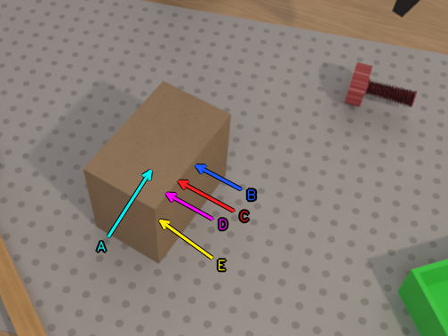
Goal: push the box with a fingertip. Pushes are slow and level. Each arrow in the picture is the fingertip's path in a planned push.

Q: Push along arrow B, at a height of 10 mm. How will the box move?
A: It slides, and turns counterclockwise by about 20° (seen from above).
